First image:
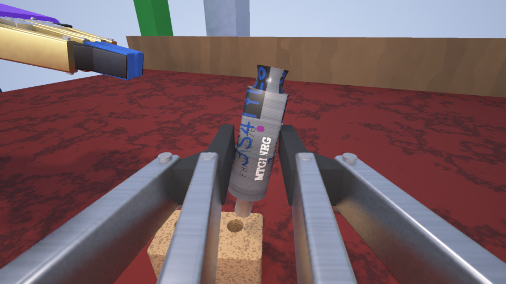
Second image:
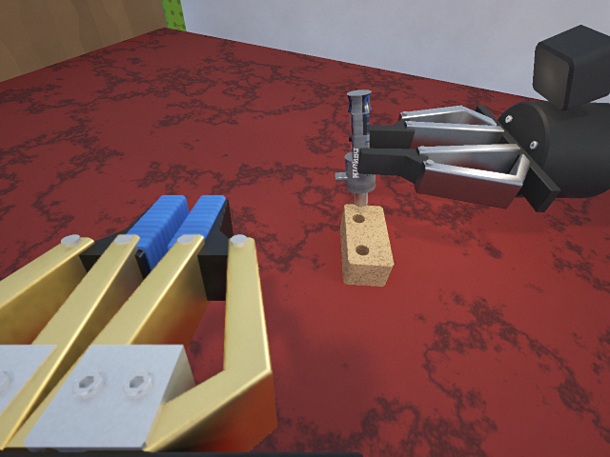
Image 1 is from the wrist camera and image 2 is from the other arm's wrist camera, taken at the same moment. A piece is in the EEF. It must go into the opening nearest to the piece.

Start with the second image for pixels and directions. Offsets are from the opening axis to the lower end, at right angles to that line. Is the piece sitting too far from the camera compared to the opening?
Yes
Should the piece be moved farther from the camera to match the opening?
No
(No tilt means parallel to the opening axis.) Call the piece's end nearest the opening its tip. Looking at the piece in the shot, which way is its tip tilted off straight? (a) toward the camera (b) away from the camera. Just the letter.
a
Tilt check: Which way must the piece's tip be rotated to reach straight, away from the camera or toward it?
The tip must be rotated 8° away from the camera.
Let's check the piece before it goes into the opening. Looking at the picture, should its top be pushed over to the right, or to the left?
Right
